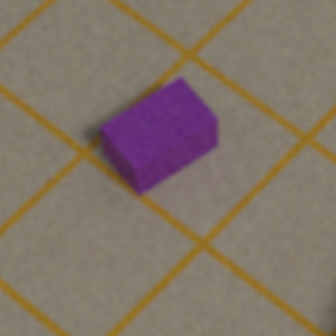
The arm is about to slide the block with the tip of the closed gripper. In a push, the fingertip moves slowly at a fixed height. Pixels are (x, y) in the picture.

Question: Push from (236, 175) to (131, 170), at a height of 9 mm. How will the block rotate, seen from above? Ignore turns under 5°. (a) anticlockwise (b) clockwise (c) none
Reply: b
